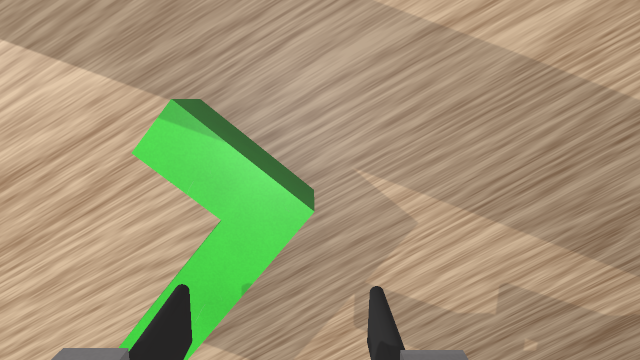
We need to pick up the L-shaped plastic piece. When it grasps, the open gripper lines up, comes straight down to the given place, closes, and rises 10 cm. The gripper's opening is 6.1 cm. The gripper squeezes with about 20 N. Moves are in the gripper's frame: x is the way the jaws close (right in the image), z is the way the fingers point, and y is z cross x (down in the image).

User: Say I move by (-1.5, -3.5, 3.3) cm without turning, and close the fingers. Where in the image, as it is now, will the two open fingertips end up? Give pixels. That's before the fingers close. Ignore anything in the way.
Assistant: (175, 191) and (324, 193)

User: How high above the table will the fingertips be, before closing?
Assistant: 1.4 cm

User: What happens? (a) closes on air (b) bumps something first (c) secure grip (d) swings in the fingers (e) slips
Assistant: c

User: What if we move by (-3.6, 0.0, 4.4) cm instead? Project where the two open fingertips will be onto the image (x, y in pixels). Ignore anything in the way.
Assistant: (144, 259) and (277, 261)

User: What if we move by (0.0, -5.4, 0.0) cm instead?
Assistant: (183, 158) and (375, 161)
